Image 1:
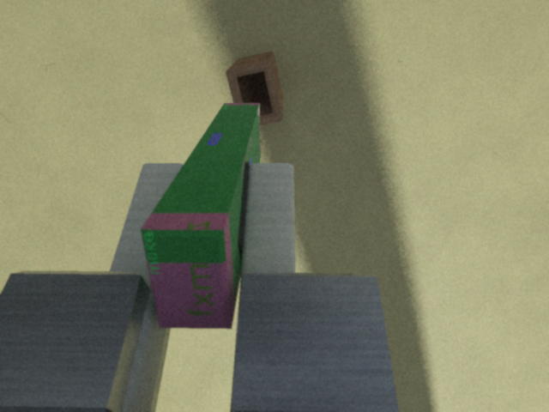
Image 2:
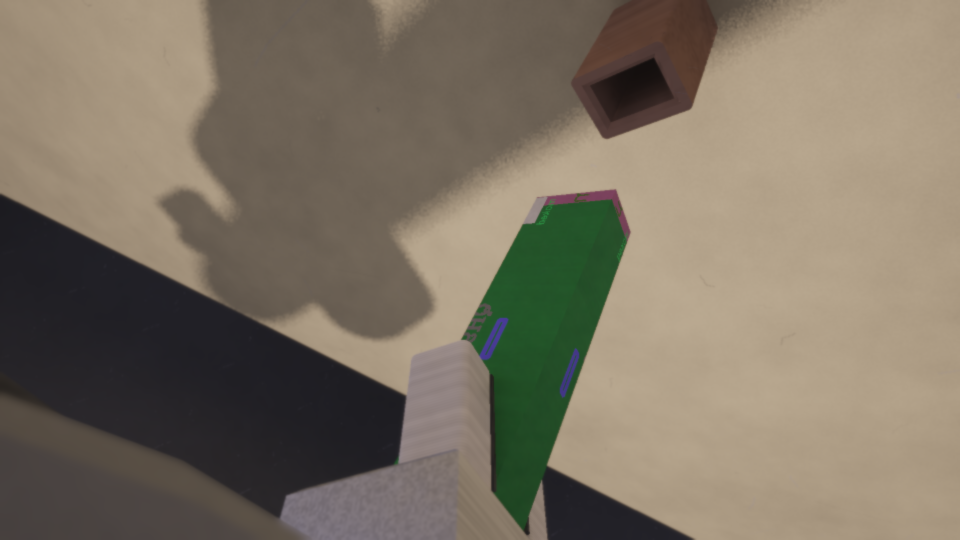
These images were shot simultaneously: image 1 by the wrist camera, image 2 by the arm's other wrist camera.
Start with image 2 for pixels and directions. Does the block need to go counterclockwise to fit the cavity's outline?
Yes
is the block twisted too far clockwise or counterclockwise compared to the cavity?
clockwise
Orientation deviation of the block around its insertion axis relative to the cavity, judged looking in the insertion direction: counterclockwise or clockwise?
clockwise
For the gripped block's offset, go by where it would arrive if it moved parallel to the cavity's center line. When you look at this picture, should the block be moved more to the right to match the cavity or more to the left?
left
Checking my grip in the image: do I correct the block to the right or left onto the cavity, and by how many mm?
Left, 2 mm
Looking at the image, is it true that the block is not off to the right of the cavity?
No
